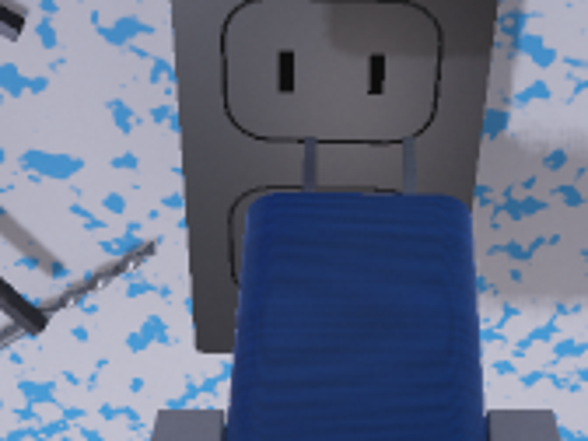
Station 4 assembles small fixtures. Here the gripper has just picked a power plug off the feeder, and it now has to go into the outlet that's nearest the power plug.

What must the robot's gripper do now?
Swing the power plug's back end 3° to the near side, pivoting on its tip. Move the power plug 3.8 mm left. Then push it straight in.
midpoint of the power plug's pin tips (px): (359, 153)
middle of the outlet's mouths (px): (331, 73)
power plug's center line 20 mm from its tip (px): (358, 262)
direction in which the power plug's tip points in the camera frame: [0.01, -0.75, 0.66]
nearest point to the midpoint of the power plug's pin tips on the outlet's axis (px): (330, 152)
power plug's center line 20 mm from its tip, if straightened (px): (360, 256)
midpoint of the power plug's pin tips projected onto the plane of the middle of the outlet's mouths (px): (358, 74)
